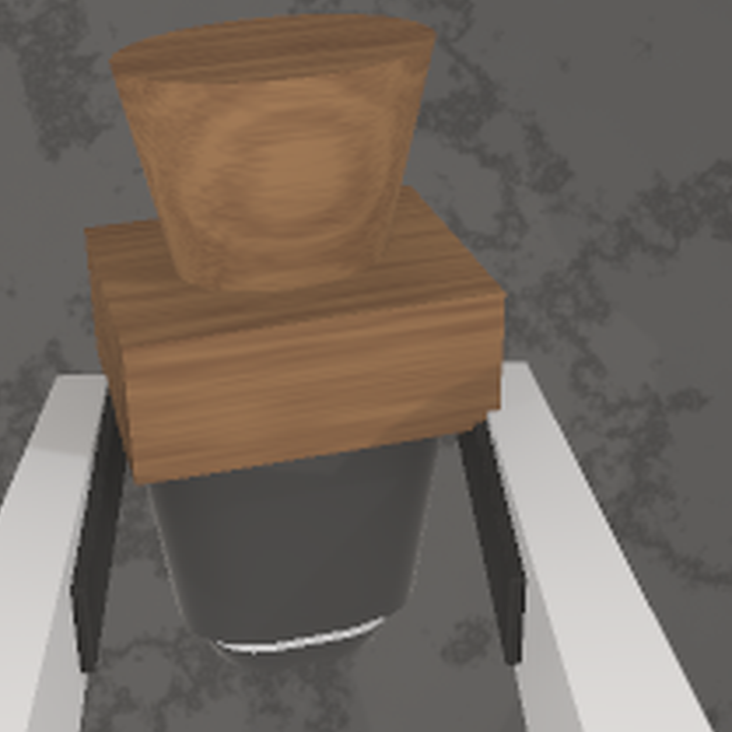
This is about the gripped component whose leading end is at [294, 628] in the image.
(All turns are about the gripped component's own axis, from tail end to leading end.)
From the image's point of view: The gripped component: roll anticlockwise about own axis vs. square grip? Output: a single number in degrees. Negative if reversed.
14
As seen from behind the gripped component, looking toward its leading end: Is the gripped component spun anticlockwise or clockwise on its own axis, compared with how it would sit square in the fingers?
anticlockwise
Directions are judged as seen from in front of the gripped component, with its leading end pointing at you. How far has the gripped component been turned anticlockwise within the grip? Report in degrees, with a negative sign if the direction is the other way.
-14
